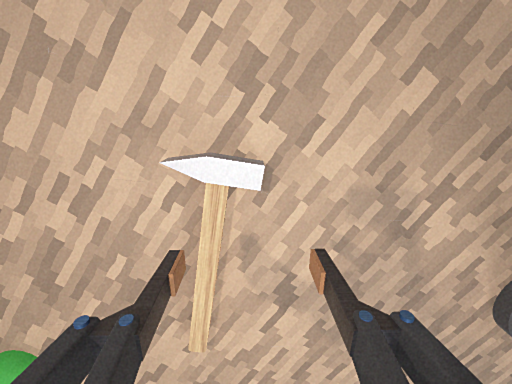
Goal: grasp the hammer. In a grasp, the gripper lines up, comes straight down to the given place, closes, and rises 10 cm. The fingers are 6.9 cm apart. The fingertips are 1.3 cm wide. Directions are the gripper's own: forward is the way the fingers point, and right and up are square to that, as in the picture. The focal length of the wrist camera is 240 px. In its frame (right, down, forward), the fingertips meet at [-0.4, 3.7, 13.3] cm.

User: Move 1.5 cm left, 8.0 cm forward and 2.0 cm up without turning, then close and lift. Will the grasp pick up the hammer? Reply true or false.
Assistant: true

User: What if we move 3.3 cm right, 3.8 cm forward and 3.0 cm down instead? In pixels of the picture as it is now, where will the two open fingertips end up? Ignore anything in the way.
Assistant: [245, 263] and [337, 263]

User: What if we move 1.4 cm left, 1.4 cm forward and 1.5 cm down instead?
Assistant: [170, 266] and [280, 265]

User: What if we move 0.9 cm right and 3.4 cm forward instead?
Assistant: [211, 230] and [311, 230]

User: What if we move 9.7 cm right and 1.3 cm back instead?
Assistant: [368, 272] and [498, 271]

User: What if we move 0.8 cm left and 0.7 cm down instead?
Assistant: [171, 270] and [294, 269]

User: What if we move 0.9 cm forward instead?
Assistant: [189, 250] and [305, 250]

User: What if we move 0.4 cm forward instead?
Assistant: [186, 255] and [308, 254]

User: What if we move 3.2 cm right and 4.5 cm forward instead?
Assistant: [244, 223] and [337, 223]
